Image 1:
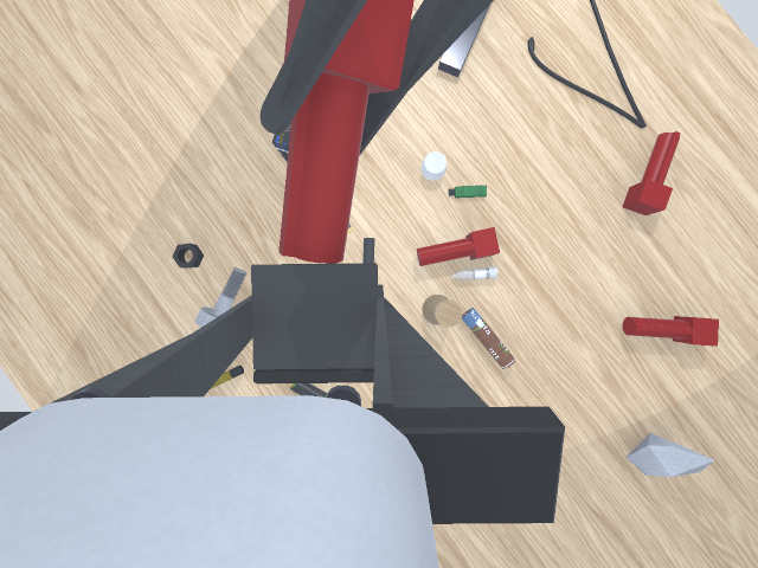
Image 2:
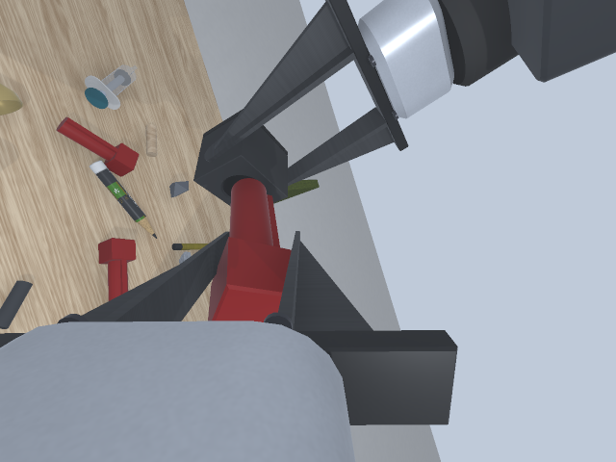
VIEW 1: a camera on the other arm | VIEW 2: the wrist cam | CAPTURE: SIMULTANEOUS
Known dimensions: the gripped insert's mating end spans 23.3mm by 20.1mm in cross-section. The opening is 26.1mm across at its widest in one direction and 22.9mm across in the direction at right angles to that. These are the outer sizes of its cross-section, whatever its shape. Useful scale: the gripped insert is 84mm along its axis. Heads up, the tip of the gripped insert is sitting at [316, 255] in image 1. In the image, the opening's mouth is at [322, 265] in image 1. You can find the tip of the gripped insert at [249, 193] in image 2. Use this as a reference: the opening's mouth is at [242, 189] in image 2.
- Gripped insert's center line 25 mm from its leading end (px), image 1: [325, 186]
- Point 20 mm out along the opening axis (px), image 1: [321, 212]
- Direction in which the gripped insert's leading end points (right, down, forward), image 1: [-0.18, 0.94, 0.30]
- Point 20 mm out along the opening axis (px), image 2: [239, 218]
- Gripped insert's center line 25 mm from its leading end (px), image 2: [250, 219]
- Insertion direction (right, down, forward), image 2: [-0.04, -0.85, 0.53]
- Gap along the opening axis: 4 mm
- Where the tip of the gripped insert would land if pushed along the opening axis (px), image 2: [249, 188]
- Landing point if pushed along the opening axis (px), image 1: [316, 264]

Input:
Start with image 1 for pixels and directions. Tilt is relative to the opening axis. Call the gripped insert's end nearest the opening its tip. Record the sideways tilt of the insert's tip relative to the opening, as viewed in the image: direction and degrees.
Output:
Left, 8.1°

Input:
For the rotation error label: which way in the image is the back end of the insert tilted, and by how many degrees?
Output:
Right, 8.1°

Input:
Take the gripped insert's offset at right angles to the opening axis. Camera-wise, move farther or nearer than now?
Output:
Farther

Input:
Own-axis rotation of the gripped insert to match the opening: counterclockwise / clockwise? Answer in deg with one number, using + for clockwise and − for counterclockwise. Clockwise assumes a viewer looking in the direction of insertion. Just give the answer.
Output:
32.0

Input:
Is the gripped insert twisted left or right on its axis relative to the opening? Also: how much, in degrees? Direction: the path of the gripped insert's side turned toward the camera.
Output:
32.0° right

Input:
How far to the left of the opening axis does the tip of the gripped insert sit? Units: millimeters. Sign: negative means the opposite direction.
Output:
2

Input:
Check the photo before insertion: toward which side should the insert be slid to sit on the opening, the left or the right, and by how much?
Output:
The right, 2 mm

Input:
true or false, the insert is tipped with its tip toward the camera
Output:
false

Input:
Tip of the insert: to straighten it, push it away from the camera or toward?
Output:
Toward
